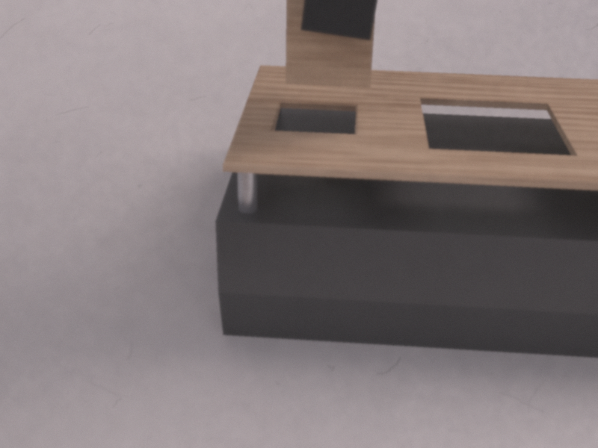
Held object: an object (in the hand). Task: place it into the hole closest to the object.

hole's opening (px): (316, 116)
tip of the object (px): (329, 72)
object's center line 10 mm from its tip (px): (331, 36)
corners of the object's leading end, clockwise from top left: (292, 58), (370, 61), (370, 87), (285, 83)
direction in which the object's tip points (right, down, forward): [-0.02, 0.87, 0.49]
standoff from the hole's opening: 14.1 mm
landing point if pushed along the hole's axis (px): (327, 119)
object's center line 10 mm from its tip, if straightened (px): (331, 36)
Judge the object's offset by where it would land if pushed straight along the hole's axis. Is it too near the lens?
Yes
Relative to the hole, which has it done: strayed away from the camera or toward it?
toward
